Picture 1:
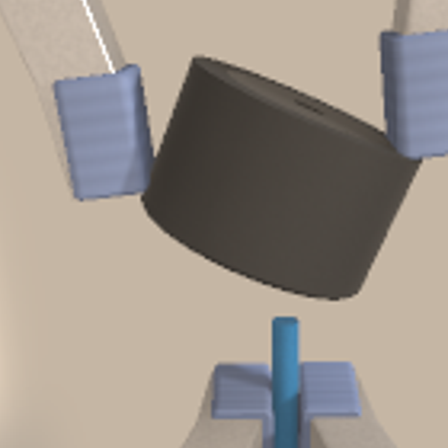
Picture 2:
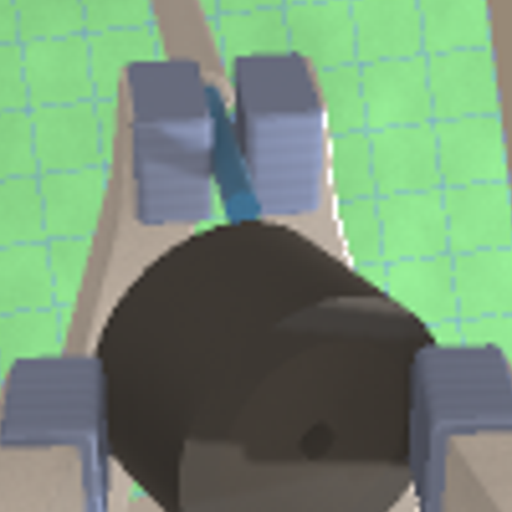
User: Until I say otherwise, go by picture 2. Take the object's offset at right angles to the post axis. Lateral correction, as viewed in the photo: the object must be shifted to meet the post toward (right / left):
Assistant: Right
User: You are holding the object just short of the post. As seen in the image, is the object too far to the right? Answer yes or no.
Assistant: No
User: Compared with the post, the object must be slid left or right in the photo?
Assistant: Right
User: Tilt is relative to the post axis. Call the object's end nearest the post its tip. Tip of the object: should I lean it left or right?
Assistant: Right.
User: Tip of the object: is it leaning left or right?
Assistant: Left.
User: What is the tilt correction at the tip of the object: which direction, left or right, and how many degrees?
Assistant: Right, 23°
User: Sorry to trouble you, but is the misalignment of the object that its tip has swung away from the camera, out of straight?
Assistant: No
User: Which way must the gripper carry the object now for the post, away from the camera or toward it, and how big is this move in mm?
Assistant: Toward the camera, 9.4 mm.
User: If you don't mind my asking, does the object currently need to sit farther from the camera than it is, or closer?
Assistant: closer
